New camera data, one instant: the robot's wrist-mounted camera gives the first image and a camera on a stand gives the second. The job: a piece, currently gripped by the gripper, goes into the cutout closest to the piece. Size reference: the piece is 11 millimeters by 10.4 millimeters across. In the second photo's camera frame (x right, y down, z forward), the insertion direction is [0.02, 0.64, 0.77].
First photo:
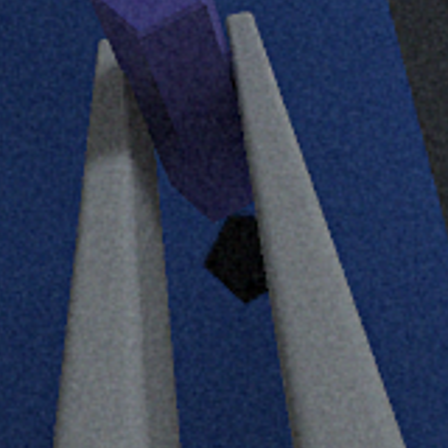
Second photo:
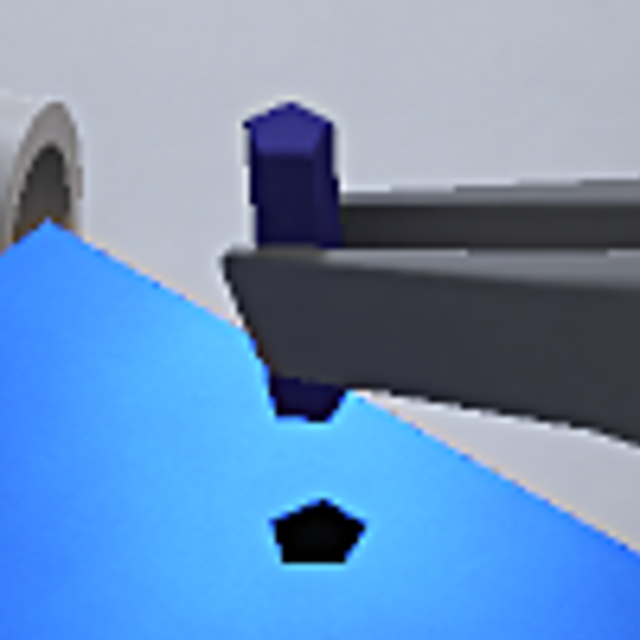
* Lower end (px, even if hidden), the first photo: [221, 176]
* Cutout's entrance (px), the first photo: [251, 253]
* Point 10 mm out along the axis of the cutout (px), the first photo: [239, 223]
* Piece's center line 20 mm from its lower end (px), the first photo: [192, 96]
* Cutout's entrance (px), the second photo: [317, 533]
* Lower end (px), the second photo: [307, 398]
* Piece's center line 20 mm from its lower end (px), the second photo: [298, 277]
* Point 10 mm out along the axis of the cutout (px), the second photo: [313, 477]
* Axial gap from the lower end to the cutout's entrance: 23.6 mm
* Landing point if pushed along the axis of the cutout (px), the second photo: [317, 533]
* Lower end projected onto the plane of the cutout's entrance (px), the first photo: [251, 253]
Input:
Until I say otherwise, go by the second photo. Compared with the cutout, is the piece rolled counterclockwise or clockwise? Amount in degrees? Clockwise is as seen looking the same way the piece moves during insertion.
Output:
0 degrees
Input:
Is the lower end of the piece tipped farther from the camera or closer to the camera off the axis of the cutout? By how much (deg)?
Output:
0 degrees
